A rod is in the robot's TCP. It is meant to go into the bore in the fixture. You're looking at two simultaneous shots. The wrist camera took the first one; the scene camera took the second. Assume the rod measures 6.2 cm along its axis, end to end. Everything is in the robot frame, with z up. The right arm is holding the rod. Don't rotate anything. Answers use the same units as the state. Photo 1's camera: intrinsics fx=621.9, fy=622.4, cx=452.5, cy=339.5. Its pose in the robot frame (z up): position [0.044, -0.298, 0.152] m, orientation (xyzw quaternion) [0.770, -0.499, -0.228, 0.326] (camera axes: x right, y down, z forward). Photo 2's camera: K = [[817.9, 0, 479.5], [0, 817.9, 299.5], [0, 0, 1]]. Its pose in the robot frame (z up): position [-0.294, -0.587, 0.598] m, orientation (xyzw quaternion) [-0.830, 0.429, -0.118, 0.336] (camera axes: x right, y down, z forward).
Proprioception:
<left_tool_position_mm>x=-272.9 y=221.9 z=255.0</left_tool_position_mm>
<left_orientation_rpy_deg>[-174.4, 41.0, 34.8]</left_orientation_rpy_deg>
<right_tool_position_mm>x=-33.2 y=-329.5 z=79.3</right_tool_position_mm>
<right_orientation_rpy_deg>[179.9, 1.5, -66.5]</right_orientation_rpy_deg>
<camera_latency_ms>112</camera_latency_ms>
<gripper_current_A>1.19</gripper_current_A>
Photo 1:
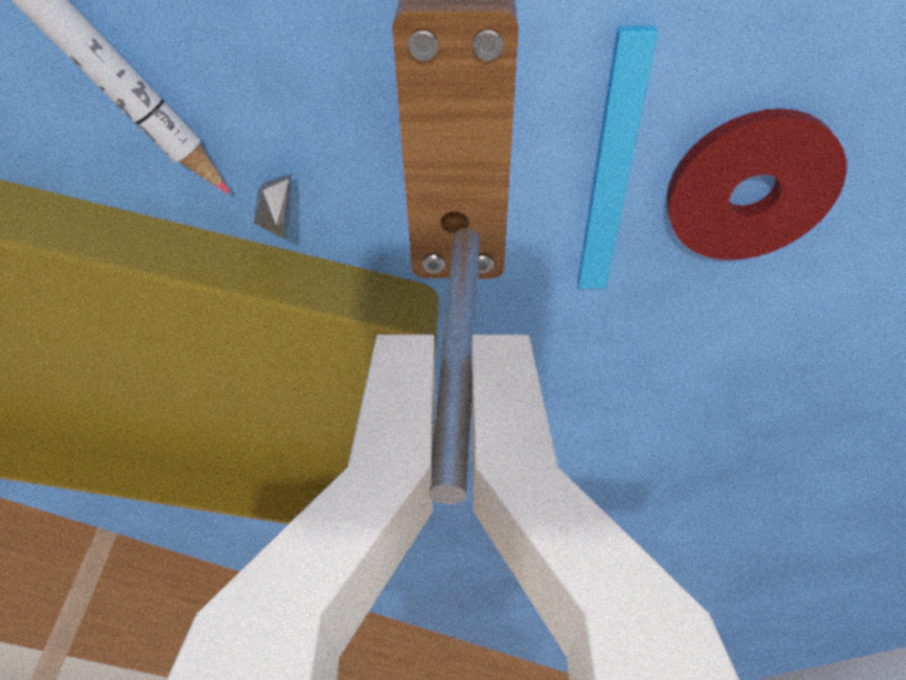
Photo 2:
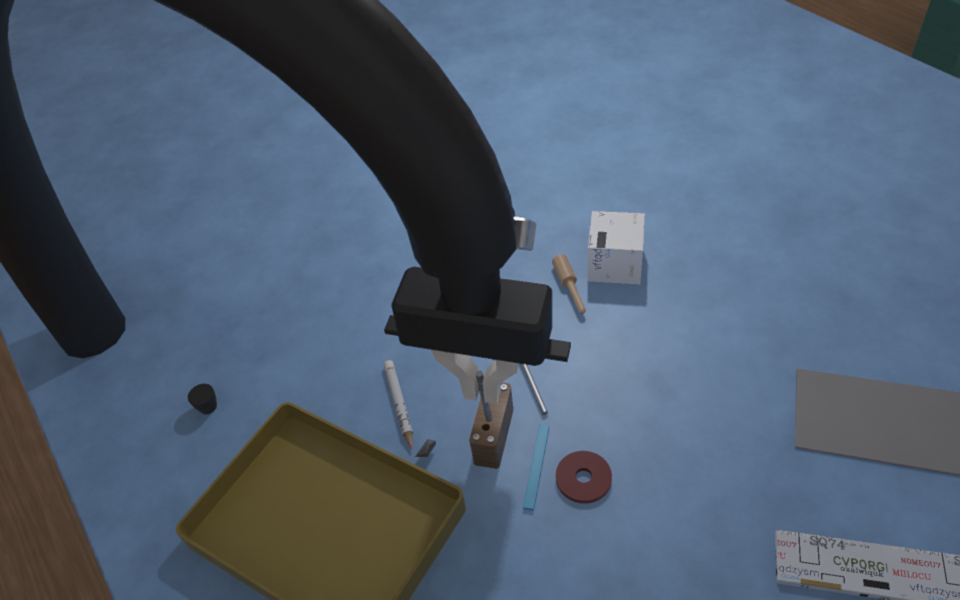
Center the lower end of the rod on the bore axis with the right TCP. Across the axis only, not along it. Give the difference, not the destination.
x=-3.4 y=1.6 z=0.0
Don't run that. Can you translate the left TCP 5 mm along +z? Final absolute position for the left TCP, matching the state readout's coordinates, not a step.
x=-272.9 y=221.9 z=260.0
